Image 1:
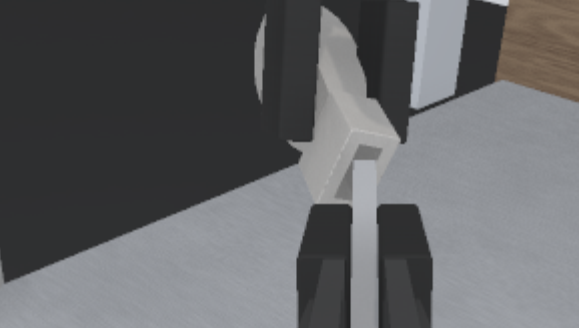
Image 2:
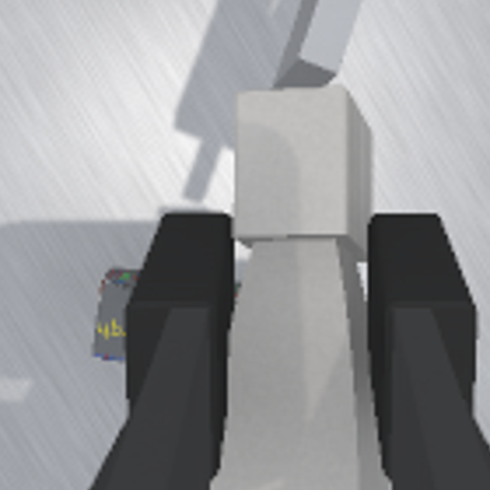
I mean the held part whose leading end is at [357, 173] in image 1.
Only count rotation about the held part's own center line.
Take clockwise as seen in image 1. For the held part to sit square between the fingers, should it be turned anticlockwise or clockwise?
anticlockwise
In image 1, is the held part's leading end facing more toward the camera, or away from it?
toward
